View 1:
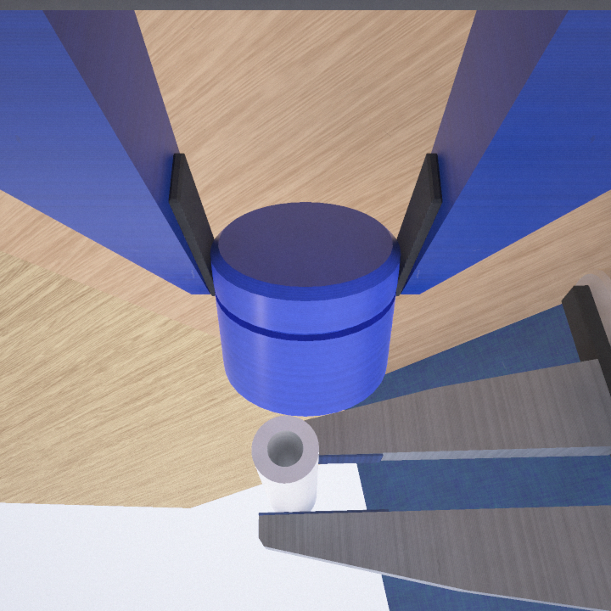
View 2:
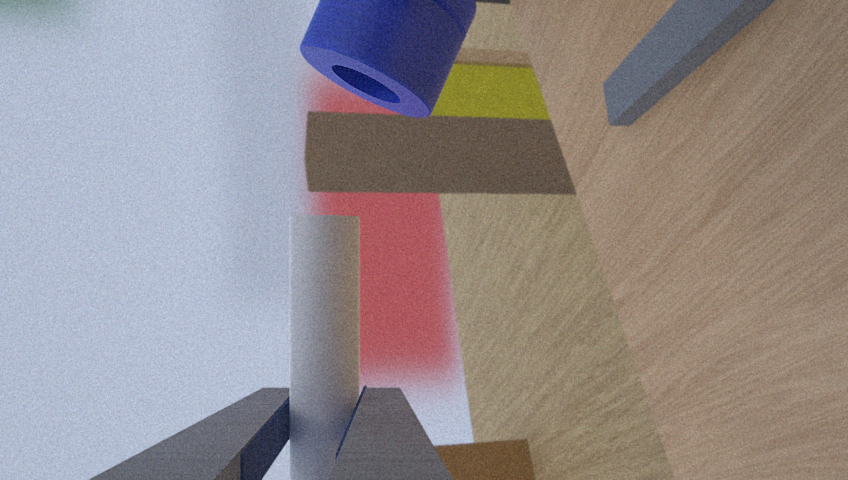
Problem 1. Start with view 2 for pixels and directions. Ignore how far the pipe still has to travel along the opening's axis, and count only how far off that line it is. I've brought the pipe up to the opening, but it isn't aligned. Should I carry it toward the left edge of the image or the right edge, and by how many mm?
The left edge, 3.1 mm
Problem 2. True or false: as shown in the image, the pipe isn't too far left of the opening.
True
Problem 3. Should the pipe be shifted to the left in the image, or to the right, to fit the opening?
It should be shifted to the left.
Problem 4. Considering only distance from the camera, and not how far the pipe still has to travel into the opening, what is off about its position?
It is too far from the camera
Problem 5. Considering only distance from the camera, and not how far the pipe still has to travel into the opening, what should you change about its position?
Move it closer to the camera
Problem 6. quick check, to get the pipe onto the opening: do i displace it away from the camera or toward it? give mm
toward the camera, 3.7 mm
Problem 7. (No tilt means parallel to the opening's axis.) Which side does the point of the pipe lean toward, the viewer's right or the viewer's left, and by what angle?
The viewer's left, 23°
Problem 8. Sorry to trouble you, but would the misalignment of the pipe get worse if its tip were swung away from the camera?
Yes
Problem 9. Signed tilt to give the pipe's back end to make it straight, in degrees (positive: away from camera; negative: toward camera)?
+7°
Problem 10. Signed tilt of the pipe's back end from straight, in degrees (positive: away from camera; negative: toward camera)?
-7°
